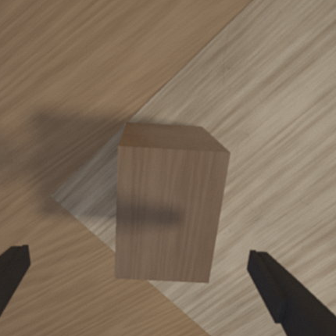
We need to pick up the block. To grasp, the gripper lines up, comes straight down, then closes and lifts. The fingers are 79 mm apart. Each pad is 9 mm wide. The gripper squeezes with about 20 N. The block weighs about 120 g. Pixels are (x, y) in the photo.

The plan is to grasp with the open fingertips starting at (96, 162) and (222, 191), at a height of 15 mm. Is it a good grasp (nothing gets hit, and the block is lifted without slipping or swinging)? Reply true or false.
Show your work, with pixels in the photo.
Way in: clear.
The fingers overlap it by 47 mm from their tips.
Width at the pads: 48 mm
Once gripped, the pads press on it about 10° from head-on.
Weight: about 120 g
Center of mass: (163, 193), 4 mm horizontally from the middle of where it's gripped
The pads can hold that.
Answer: true
